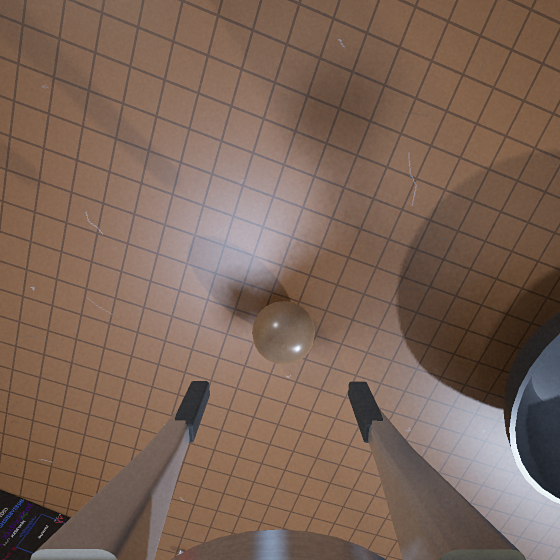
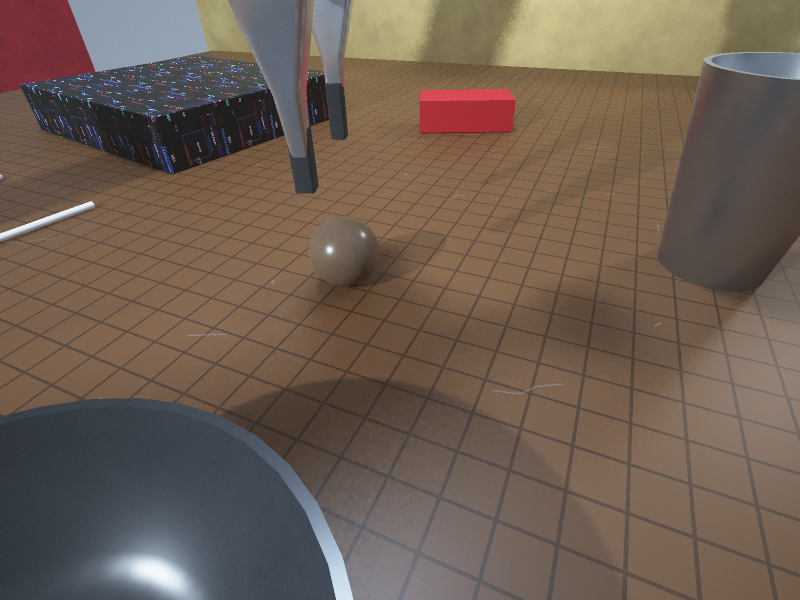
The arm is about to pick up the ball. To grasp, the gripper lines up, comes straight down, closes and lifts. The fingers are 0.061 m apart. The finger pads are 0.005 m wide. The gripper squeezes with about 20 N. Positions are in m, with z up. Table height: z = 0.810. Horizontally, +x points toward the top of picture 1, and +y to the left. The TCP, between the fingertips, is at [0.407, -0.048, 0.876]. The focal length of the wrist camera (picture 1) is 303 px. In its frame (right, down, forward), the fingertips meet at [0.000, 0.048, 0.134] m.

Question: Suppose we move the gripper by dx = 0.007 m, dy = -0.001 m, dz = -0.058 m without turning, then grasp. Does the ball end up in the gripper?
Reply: Yes.

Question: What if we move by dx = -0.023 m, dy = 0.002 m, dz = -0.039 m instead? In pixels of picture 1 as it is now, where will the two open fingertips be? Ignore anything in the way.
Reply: [224, 382] and [328, 382]

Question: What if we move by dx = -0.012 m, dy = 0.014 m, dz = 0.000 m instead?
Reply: [181, 412] and [316, 412]

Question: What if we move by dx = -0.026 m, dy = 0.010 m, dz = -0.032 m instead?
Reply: [206, 394] and [314, 394]
